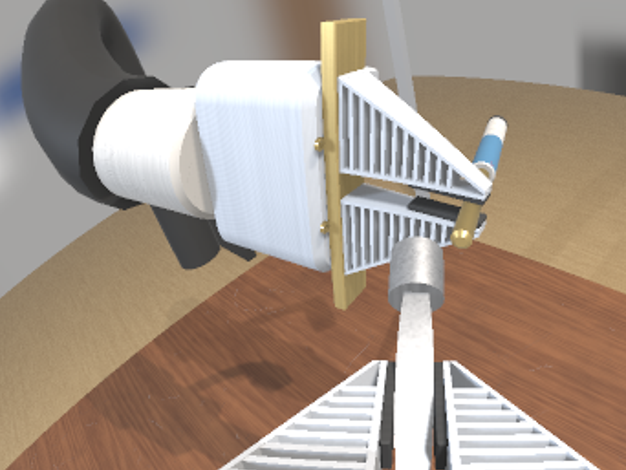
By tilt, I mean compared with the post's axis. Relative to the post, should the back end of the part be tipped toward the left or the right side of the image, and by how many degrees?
Toward the left side, 16 degrees
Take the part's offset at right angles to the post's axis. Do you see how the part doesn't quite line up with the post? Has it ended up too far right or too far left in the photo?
It's ended up too far left.
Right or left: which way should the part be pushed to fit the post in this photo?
It should be pushed to the right.
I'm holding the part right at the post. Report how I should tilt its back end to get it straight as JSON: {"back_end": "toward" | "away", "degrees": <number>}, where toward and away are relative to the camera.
{"back_end": "toward", "degrees": 13}
